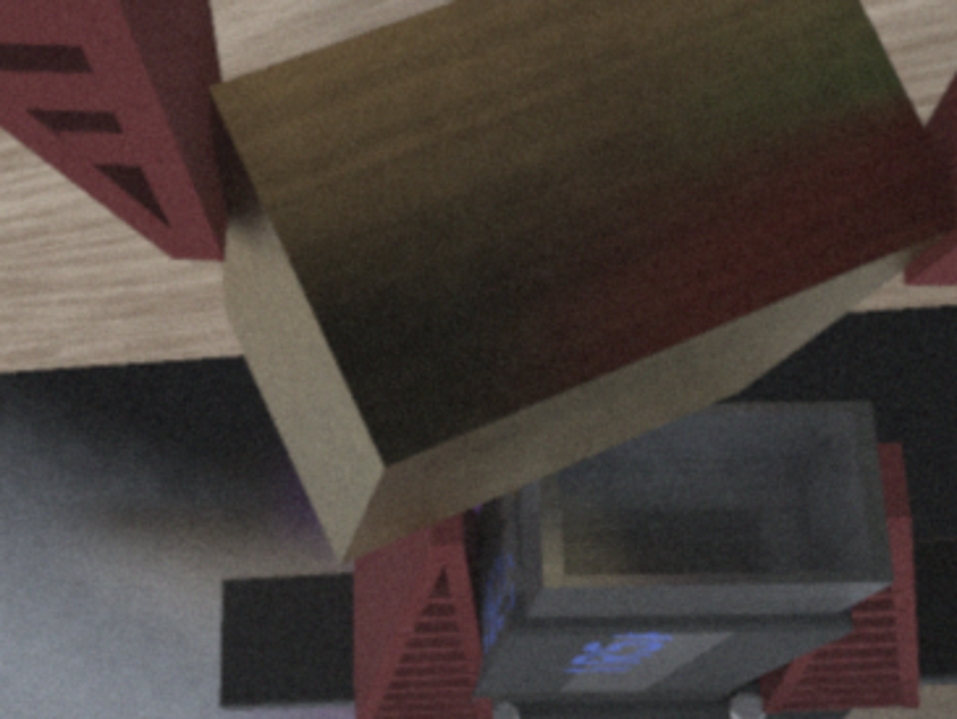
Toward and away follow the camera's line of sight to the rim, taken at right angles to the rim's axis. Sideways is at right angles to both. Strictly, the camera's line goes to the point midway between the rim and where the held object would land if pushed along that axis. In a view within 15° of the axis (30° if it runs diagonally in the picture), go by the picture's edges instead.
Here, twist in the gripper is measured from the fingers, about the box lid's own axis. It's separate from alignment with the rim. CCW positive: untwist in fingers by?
-27.0°

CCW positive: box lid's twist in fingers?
+27.0°

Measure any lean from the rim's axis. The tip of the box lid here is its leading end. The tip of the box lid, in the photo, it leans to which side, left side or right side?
left

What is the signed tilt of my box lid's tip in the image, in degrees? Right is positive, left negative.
-8.8°

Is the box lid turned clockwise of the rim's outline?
No.

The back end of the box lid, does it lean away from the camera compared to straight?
No

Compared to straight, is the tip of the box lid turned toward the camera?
No

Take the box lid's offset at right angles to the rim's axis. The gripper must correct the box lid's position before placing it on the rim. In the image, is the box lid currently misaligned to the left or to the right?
To the left

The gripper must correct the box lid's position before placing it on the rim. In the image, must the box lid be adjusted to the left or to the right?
To the right

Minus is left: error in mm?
-21 mm
